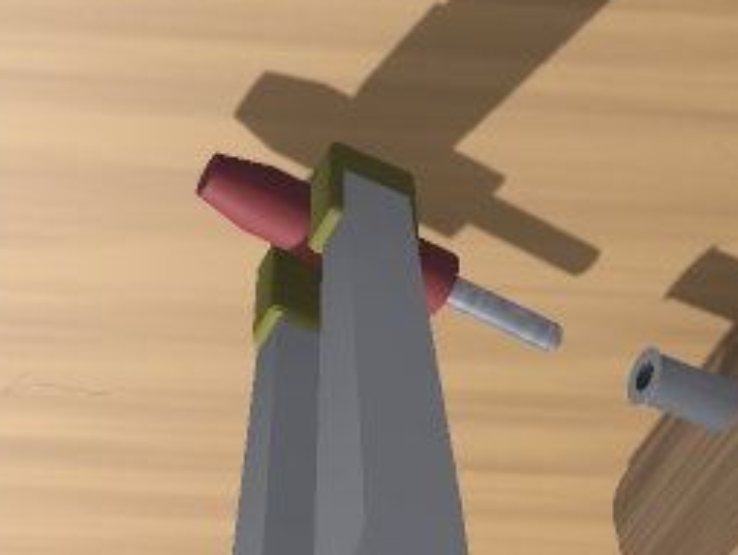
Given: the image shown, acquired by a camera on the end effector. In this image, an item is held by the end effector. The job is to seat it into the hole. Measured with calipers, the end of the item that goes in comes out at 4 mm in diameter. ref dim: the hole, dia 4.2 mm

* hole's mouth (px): (644, 376)
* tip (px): (556, 339)
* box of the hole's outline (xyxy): [635, 360, 653, 391]
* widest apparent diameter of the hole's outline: 32 px
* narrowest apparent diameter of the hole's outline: 15 px
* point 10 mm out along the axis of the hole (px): (577, 351)
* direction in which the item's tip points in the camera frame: [0.86, 0.42, 0.28]
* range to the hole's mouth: 20.1 cm
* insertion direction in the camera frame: [0.91, 0.35, 0.23]
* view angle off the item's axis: 64 deg
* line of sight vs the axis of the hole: 63 deg
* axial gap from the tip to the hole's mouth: 11.8 mm
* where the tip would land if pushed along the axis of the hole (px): (634, 368)
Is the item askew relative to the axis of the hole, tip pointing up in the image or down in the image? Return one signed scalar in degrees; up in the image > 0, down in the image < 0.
-5
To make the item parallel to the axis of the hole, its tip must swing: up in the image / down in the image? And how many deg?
5 deg up
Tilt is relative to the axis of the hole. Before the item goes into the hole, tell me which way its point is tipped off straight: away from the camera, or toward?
Away
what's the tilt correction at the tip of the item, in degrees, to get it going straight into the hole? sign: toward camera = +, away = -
+3°
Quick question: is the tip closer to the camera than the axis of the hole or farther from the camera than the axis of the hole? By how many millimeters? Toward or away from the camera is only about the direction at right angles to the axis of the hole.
3.5 mm farther
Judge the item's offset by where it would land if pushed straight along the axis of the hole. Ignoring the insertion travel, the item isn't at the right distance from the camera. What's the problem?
It's too far from the camera.
